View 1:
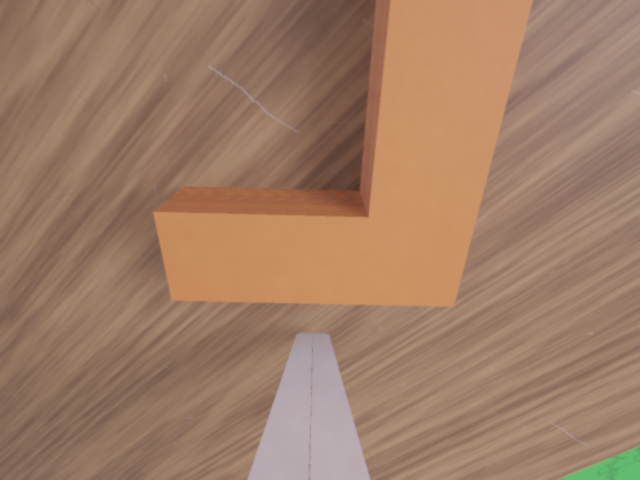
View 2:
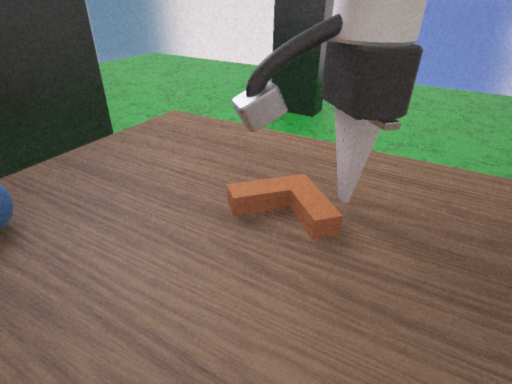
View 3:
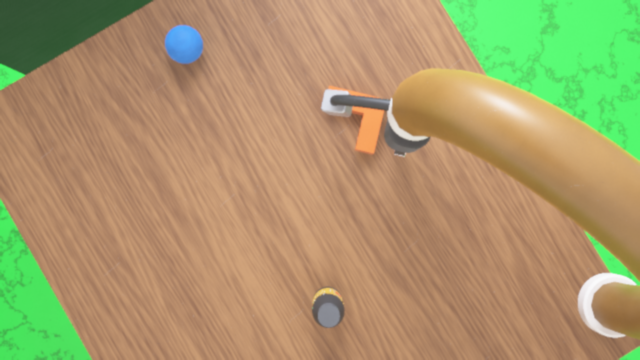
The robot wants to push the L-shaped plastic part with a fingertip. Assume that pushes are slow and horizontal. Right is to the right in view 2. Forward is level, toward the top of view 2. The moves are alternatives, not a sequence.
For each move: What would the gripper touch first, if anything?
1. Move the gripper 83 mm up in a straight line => Nothing
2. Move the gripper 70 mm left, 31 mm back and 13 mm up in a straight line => The L-shaped plastic part
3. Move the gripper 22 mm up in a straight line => Nothing
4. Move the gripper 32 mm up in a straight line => Nothing
